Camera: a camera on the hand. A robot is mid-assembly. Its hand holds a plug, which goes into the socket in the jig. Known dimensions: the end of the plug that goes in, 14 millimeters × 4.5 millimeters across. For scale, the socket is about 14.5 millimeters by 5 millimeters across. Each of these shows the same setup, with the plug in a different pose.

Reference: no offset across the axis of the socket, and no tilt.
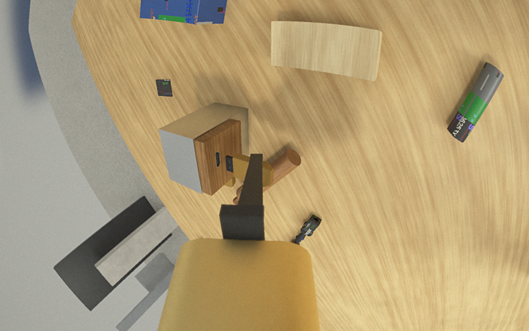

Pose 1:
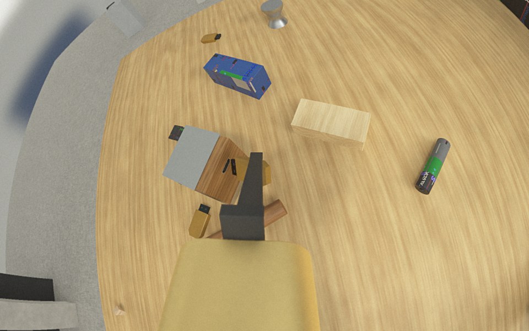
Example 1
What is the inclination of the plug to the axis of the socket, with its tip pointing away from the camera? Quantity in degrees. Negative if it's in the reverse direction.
20
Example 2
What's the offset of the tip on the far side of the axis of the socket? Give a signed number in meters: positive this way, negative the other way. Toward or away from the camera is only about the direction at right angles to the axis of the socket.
-0.0083
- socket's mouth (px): (226, 166)

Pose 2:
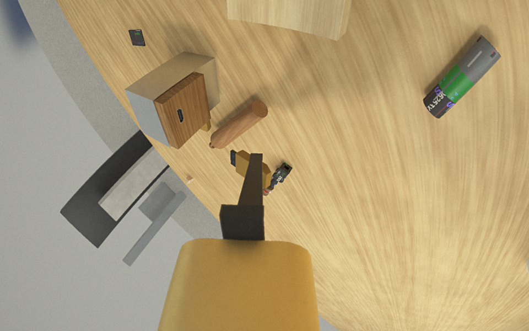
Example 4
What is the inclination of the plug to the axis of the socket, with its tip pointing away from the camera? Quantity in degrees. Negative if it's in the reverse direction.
14
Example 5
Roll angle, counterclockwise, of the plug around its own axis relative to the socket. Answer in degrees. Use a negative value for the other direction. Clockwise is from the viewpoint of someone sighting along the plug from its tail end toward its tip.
-14
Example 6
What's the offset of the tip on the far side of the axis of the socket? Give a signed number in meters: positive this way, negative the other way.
0.0223
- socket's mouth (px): (180, 115)
